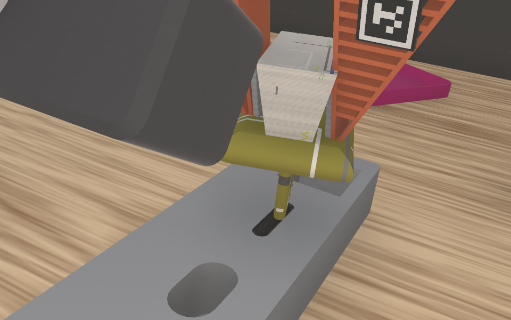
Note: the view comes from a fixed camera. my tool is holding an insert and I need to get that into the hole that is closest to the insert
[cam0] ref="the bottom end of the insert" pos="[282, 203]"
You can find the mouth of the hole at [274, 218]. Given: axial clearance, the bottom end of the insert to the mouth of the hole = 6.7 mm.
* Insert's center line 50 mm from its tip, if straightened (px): [298, 91]
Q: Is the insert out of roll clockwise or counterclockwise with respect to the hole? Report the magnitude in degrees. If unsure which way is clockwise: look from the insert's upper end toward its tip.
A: Counterclockwise, 18 degrees
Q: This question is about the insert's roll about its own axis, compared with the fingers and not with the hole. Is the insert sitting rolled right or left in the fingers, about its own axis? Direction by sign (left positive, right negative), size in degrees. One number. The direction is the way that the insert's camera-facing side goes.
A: -18
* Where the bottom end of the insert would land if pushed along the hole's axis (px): [281, 216]
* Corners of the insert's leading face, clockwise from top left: [281, 187], [291, 189], [284, 220], [273, 218]
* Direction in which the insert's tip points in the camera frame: [-0.10, 0.89, 0.44]
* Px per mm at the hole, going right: 2.3
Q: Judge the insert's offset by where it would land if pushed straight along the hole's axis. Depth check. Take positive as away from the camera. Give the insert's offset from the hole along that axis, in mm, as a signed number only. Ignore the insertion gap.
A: +2
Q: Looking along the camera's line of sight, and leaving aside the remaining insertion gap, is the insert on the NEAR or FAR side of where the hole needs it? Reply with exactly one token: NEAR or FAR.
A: FAR
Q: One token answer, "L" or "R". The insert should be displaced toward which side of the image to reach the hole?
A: L
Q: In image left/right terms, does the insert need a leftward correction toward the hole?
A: Yes
